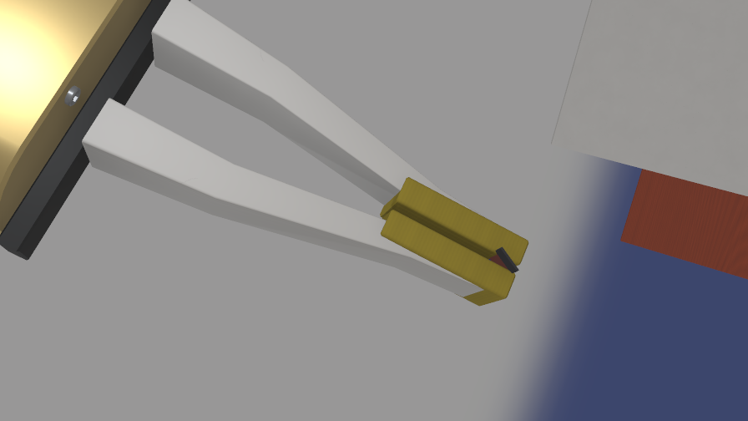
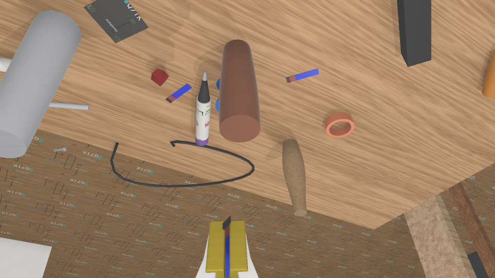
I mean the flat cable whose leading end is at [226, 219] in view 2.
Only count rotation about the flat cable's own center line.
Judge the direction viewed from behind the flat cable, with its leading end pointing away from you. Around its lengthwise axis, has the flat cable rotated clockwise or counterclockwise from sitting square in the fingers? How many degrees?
28° counterclockwise
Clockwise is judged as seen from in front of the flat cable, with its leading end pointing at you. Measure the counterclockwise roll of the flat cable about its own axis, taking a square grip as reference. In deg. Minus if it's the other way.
-28
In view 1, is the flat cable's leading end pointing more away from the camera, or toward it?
Toward
